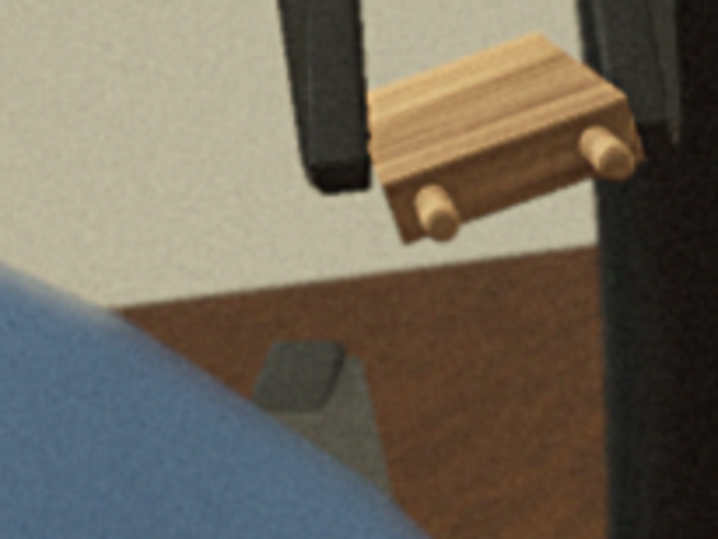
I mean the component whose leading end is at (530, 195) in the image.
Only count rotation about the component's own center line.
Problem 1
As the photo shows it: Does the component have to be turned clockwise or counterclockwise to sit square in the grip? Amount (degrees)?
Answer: 11° clockwise
